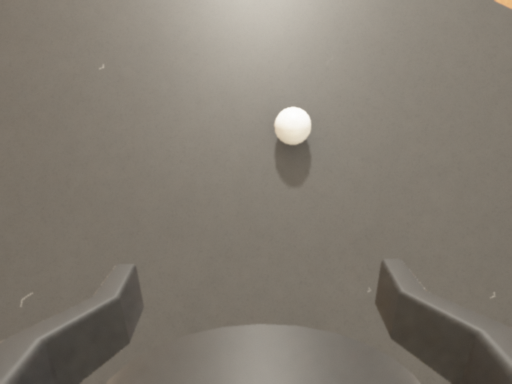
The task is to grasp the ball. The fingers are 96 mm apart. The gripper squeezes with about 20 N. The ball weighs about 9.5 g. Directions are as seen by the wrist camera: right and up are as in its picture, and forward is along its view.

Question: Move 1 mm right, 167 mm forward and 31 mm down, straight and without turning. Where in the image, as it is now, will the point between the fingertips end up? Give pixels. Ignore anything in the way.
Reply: (258, 269)

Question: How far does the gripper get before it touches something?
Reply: About 150 mm
